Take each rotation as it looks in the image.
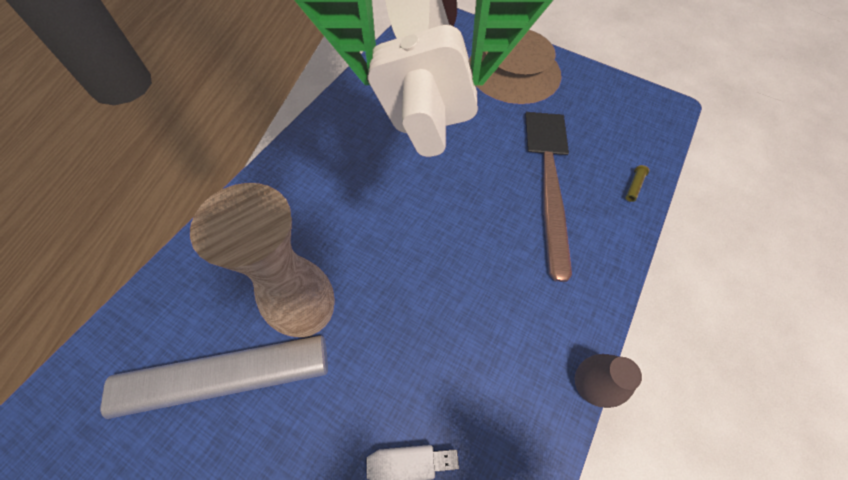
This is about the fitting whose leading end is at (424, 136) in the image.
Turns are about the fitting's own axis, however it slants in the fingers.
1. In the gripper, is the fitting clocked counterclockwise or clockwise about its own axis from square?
counterclockwise
